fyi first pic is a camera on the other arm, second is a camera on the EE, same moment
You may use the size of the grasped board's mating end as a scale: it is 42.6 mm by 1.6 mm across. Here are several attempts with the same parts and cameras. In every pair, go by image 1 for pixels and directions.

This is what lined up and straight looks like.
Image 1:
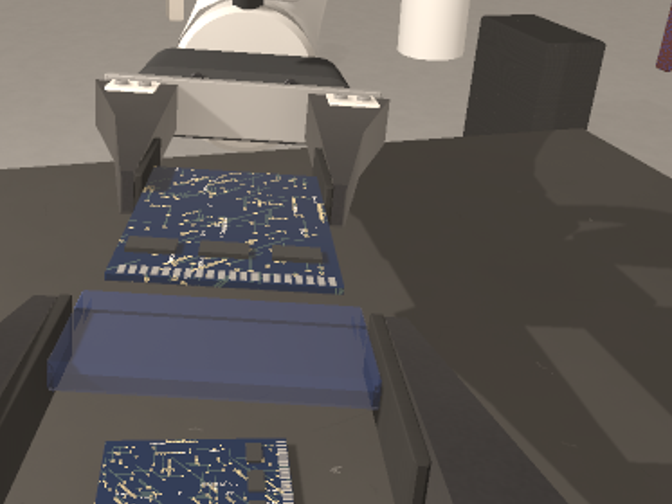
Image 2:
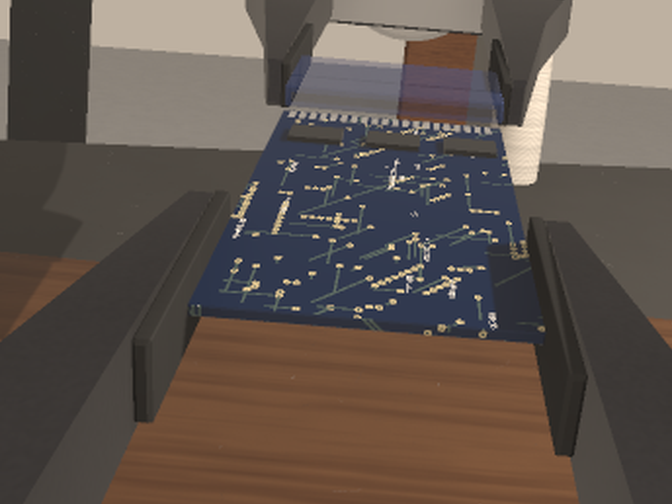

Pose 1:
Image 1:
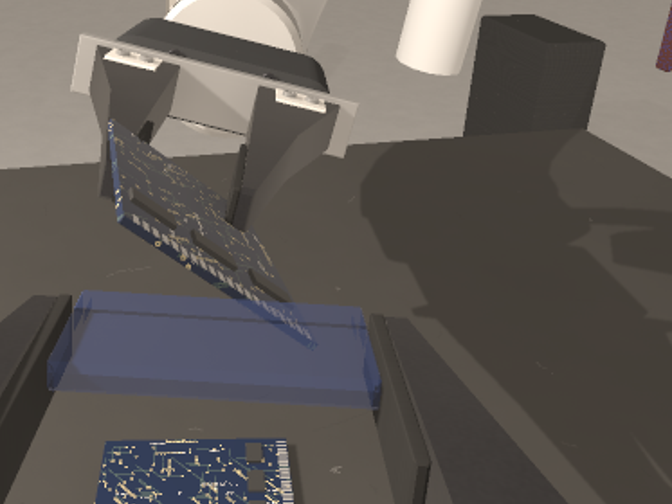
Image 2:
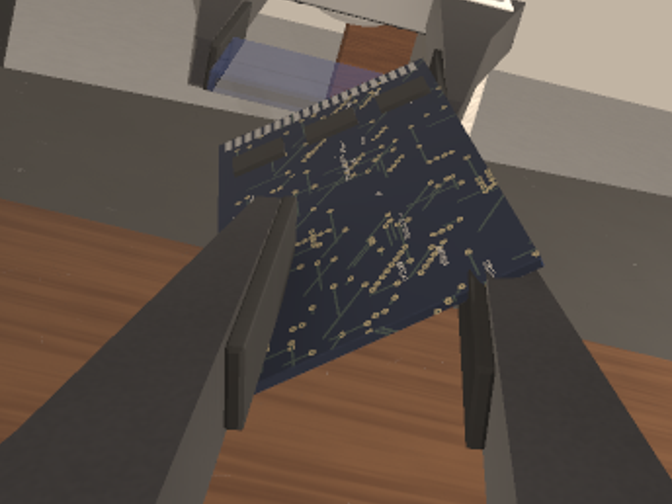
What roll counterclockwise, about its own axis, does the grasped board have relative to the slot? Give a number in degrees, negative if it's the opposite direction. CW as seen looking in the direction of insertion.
36
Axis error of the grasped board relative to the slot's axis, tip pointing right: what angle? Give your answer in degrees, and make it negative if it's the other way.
12
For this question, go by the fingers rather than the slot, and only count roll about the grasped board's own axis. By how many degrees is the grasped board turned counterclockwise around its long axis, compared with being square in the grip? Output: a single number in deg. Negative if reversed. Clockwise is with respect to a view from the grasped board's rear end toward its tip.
25
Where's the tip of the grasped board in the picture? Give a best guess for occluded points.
(223, 287)

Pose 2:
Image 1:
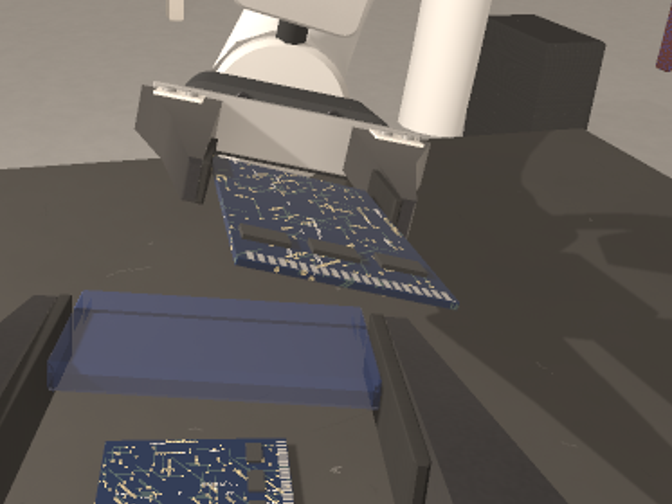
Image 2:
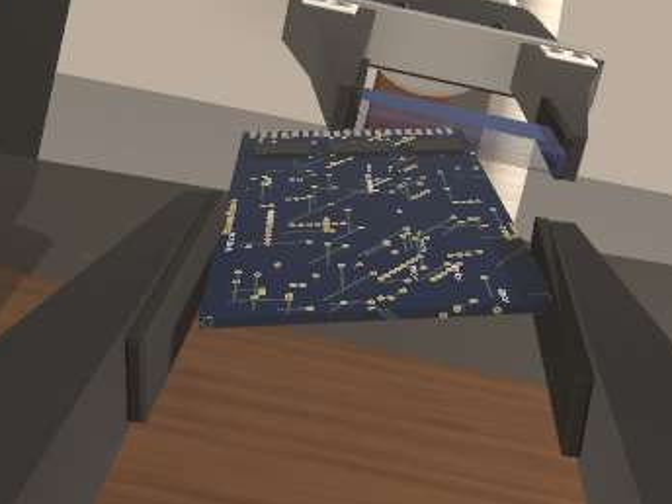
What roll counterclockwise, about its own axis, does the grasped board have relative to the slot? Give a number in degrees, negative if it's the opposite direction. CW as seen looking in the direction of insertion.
12
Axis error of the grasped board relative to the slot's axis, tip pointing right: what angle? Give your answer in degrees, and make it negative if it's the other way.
7
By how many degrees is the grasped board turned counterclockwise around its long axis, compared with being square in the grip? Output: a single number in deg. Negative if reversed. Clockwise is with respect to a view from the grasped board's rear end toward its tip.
4
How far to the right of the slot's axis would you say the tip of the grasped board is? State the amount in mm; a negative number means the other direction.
22
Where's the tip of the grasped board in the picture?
(350, 285)

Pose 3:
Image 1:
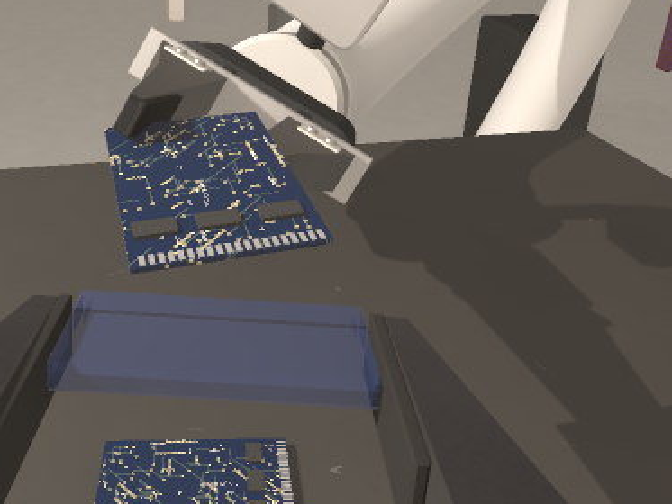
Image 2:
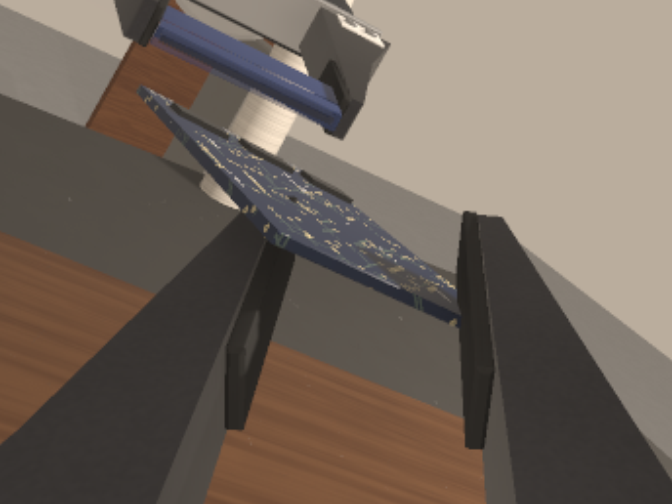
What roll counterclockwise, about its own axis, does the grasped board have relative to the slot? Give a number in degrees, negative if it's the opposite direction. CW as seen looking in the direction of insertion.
-6
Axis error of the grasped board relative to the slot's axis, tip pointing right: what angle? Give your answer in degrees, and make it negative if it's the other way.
15
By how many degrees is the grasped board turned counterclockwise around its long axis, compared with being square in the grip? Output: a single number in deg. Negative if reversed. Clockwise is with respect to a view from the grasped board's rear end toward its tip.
-31
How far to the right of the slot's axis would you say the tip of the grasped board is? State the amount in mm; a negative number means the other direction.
1
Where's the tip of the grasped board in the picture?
(234, 256)
